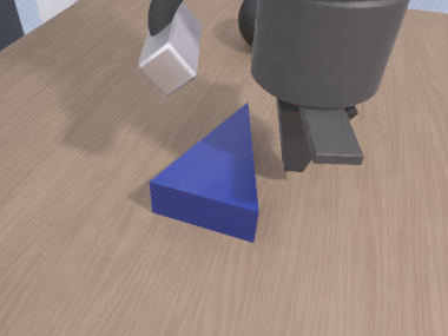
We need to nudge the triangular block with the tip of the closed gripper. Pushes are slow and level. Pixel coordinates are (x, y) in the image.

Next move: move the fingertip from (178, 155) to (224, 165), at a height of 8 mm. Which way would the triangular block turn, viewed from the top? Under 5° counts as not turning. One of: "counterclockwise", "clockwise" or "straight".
clockwise

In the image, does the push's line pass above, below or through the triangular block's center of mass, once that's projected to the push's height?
Above it

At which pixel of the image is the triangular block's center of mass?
(219, 174)

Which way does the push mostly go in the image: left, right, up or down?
right
